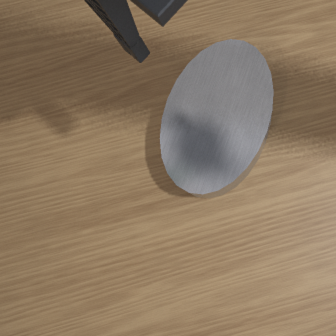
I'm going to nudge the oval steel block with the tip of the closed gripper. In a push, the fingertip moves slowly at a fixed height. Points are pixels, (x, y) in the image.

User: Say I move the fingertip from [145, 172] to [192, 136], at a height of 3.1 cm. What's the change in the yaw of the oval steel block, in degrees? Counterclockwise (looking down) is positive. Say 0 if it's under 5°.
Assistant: 0
